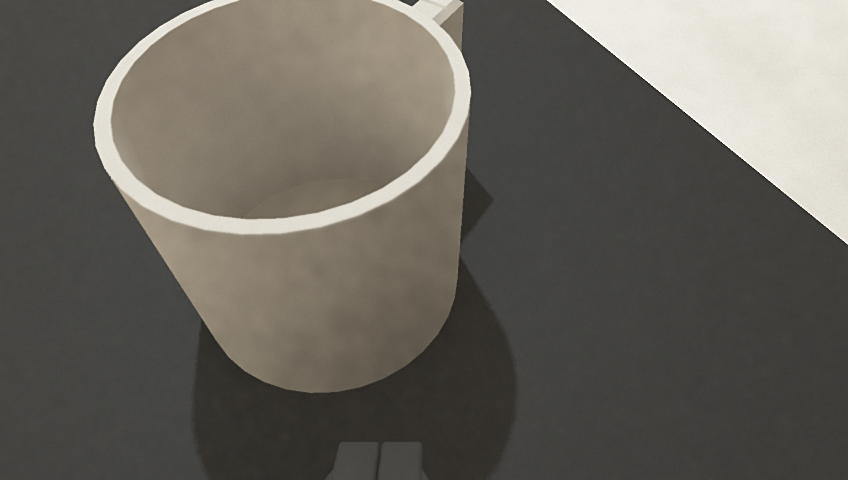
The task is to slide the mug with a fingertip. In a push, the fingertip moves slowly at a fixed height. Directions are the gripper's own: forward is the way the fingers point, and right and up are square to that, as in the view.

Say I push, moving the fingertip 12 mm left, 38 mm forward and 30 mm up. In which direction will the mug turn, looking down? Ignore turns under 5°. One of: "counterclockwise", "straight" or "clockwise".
straight

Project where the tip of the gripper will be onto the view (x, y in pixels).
(341, 264)

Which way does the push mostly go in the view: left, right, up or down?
up

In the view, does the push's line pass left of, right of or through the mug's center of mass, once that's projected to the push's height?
Through it

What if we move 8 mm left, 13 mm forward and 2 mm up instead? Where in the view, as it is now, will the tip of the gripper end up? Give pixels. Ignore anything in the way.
(351, 413)

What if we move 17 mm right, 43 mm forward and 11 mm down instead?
(451, 397)

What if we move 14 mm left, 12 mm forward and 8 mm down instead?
(324, 454)
